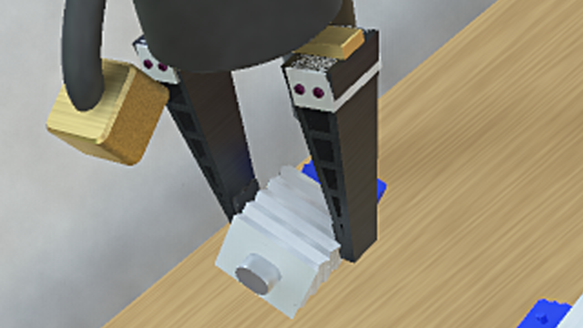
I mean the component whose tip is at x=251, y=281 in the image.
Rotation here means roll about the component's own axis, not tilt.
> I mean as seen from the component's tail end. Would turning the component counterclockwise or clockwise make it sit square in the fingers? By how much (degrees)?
31 degrees clockwise
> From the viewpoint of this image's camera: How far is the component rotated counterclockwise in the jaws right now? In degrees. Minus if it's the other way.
-31
